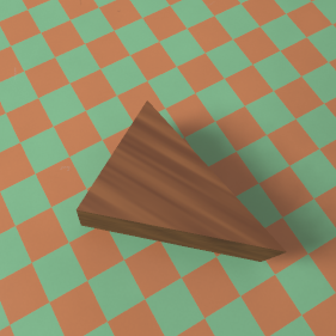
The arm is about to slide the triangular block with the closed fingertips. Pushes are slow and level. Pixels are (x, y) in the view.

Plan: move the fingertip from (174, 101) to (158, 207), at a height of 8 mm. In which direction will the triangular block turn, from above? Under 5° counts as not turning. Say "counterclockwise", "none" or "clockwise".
counterclockwise
